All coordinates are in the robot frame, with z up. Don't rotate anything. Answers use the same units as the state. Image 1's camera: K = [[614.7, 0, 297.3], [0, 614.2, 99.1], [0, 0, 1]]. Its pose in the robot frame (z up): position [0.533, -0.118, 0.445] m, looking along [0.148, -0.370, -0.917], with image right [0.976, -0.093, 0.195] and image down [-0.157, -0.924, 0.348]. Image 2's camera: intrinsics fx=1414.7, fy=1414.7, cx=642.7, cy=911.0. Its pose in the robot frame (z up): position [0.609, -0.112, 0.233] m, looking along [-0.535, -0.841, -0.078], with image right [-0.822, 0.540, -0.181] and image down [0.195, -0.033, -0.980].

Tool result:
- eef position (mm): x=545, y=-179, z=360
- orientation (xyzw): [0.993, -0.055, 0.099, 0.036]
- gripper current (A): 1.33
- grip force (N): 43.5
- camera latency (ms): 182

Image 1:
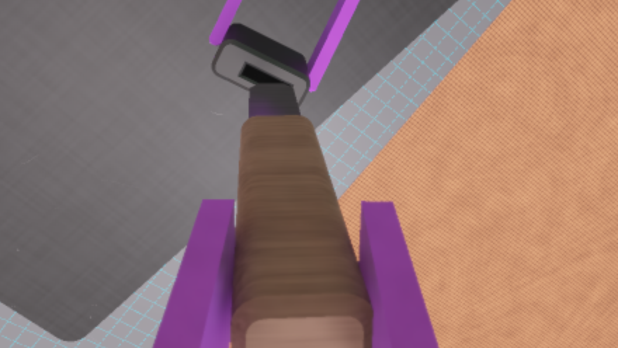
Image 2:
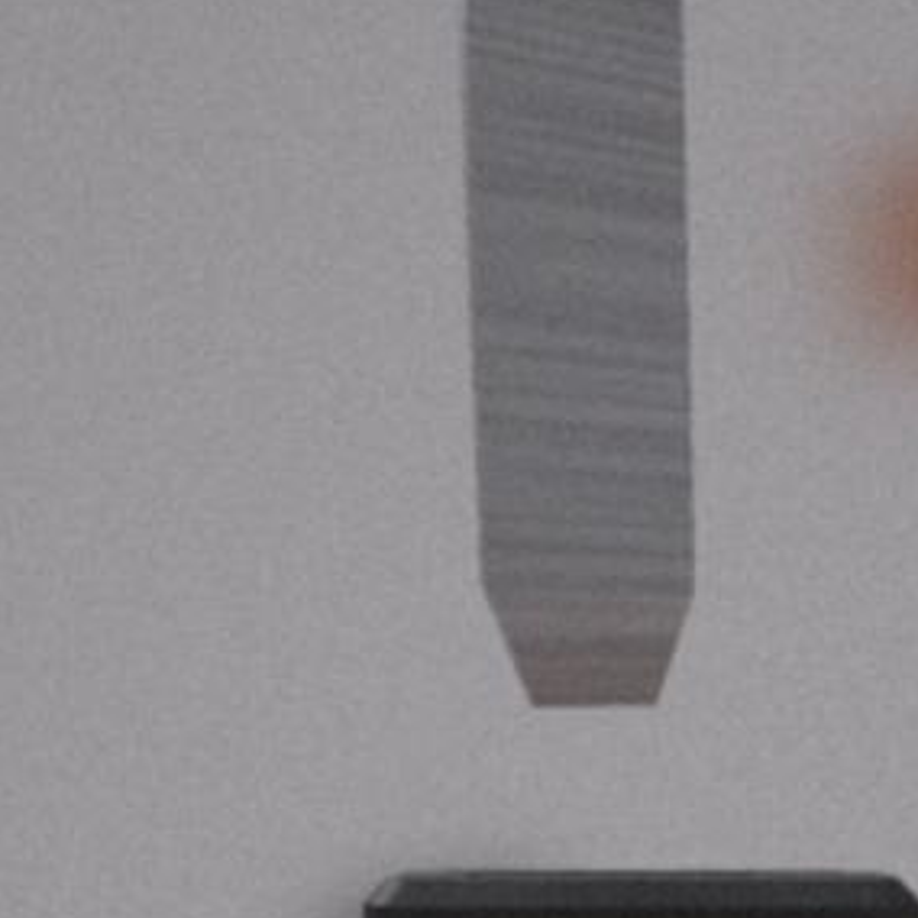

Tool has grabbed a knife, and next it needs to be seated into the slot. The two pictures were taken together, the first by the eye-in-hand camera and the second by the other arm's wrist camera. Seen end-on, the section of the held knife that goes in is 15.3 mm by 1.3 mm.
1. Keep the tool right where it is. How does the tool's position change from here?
x=0, y=0, z=0
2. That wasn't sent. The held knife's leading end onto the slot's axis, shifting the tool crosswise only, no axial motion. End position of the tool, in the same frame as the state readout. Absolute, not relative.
x=543, y=-180, z=360
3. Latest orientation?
[0.993, -0.055, 0.099, 0.036]
